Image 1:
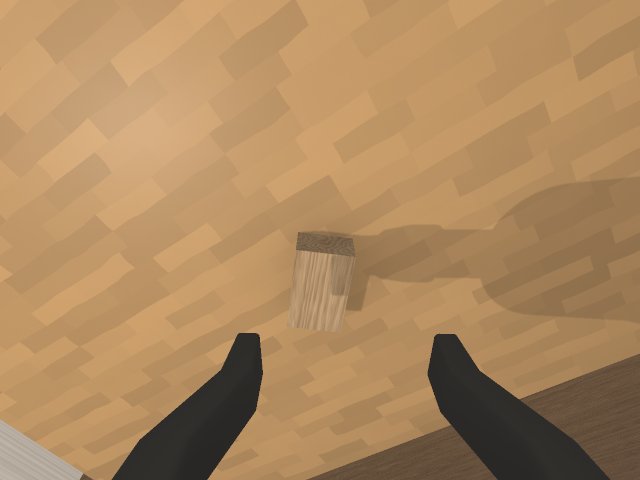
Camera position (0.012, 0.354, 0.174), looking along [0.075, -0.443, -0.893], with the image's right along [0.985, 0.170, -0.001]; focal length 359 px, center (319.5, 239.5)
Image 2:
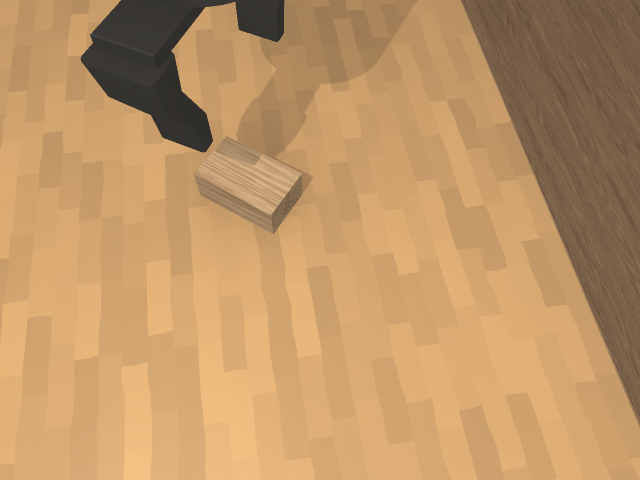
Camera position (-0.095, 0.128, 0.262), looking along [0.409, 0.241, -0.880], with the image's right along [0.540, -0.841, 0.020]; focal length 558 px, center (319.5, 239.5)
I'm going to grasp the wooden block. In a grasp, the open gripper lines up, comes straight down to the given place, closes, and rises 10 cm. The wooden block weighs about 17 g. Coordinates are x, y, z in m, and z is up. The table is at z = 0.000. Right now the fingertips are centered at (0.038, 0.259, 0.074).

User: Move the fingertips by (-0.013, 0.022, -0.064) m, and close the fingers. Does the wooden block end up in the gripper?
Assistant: No

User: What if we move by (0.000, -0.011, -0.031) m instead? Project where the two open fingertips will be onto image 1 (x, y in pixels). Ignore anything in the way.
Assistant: (268, 323) and (404, 324)

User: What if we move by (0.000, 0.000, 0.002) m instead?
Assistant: (260, 359) and (432, 360)

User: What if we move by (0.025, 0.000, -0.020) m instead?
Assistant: (325, 327) and (472, 328)

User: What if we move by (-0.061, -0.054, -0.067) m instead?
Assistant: (166, 326) and (272, 326)

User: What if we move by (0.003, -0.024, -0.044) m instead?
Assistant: (275, 327) and (398, 328)

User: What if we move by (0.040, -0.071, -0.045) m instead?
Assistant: (329, 396) and (438, 397)

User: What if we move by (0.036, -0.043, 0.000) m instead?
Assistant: (335, 438) and (480, 439)

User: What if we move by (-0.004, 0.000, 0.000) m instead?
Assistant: (249, 353) and (419, 354)
